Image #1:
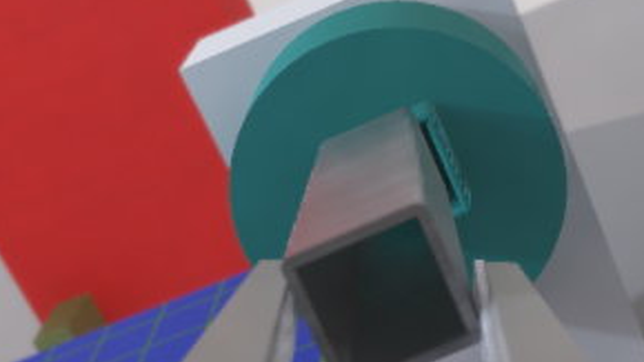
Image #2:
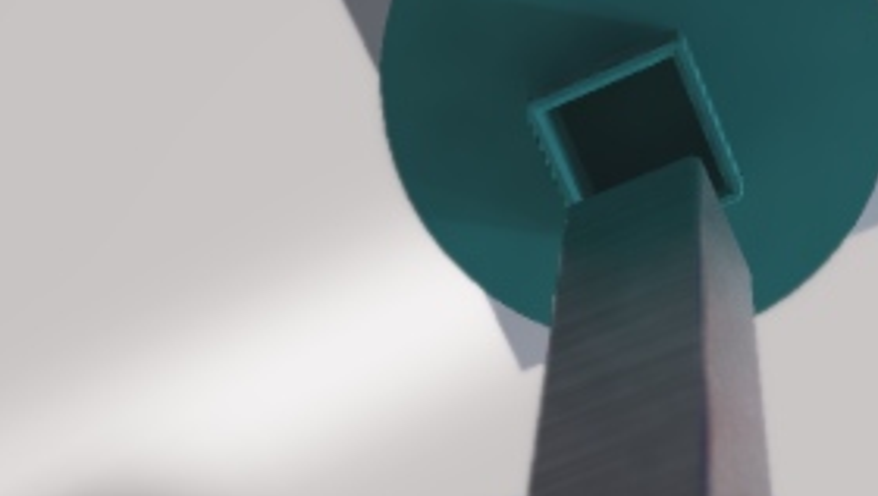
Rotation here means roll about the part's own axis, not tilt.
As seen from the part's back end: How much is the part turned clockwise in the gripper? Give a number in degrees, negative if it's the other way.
-24
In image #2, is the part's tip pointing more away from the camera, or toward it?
Away
